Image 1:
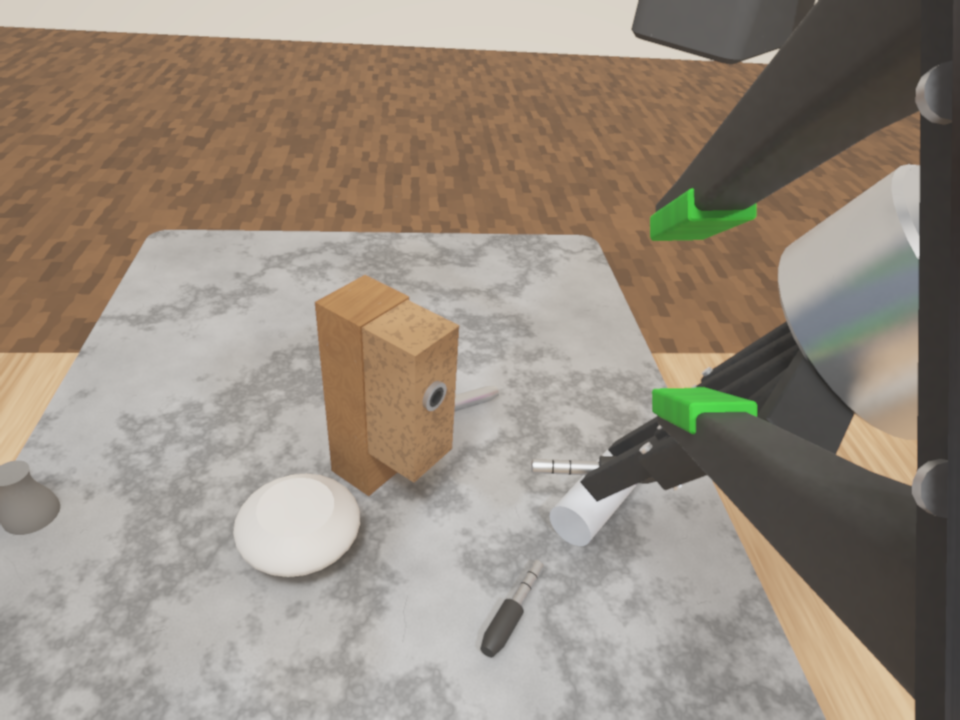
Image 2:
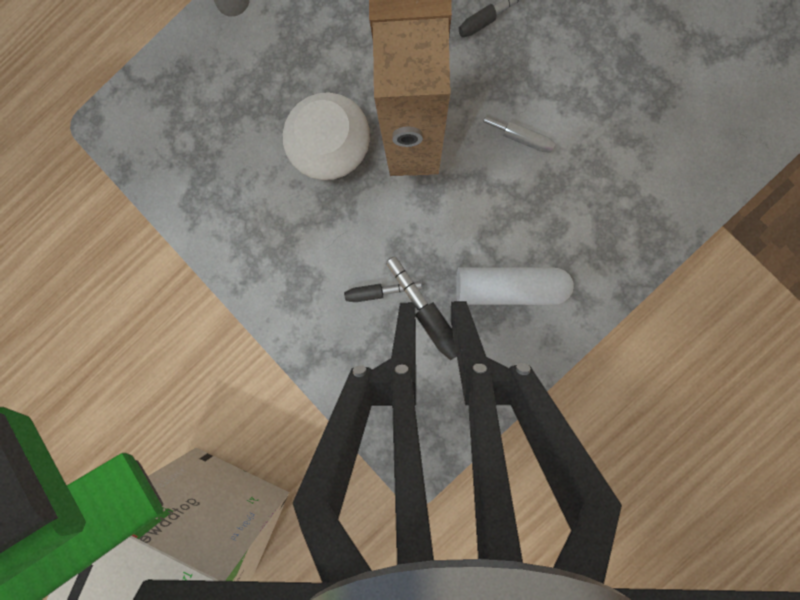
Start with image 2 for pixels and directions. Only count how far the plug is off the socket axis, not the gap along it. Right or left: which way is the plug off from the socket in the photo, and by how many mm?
Left, 10 mm
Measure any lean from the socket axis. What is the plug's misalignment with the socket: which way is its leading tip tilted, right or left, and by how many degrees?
Left, 33 degrees
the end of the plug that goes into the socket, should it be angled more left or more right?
right
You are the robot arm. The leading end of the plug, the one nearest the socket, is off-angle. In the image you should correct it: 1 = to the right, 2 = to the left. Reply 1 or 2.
1
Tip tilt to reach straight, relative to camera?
7° toward the camera.
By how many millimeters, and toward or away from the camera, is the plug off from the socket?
2 mm toward the camera.
